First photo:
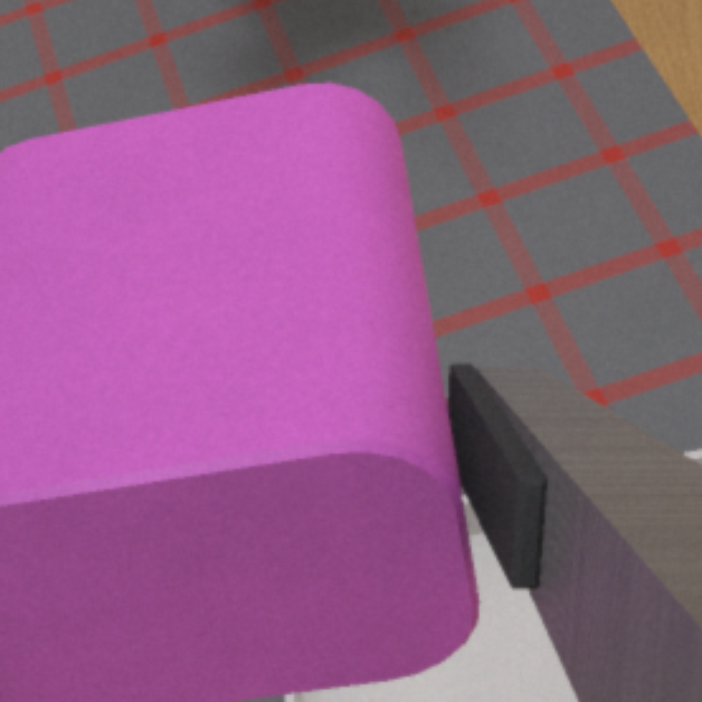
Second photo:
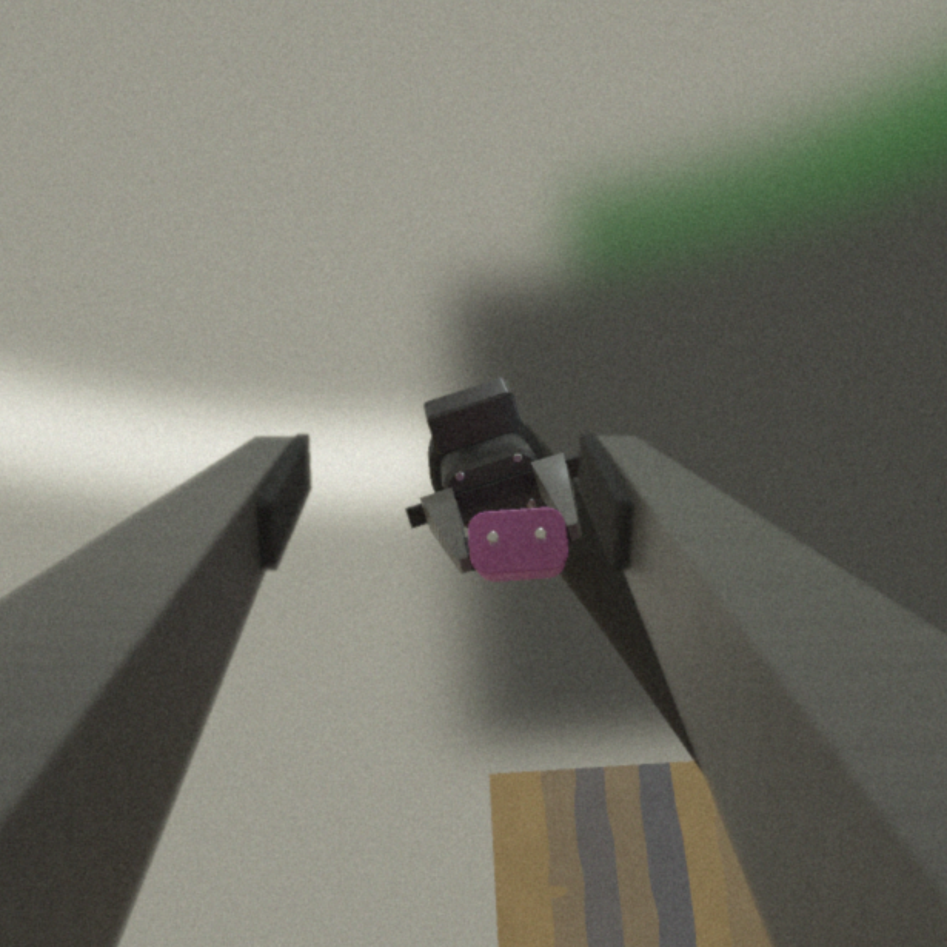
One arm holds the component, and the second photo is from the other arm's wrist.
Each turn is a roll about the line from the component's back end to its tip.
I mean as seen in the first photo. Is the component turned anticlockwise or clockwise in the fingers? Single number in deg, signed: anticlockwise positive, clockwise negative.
+13.4
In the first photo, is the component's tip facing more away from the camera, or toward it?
away
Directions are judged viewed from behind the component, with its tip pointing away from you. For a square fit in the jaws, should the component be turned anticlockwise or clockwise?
clockwise
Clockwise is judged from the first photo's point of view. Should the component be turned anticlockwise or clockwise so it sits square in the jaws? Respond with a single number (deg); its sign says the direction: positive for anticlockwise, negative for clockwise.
-13.4
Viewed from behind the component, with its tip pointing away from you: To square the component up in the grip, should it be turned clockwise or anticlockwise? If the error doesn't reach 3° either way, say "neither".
clockwise
